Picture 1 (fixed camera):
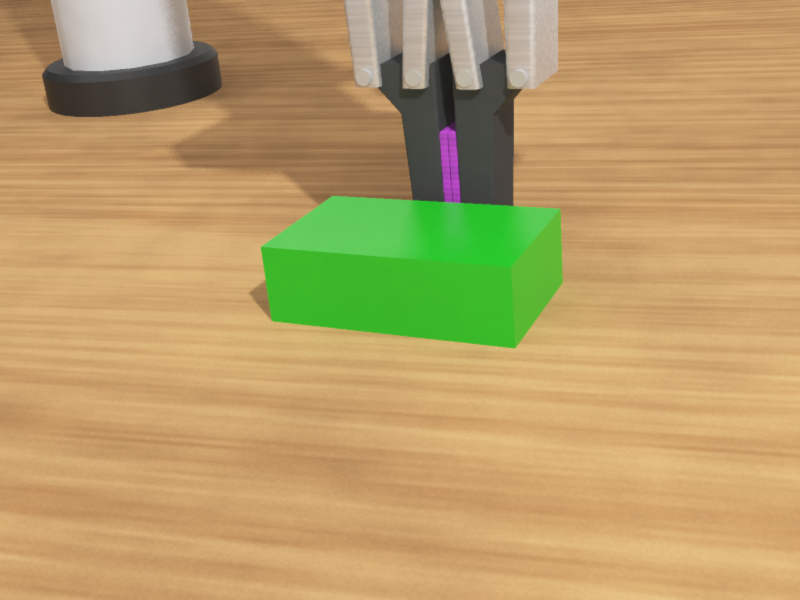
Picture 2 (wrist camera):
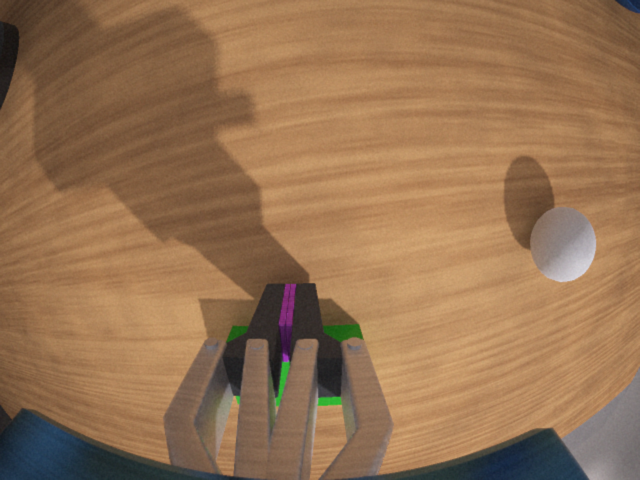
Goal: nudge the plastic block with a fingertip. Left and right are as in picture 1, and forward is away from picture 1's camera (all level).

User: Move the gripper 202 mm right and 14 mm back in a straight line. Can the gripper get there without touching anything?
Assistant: No
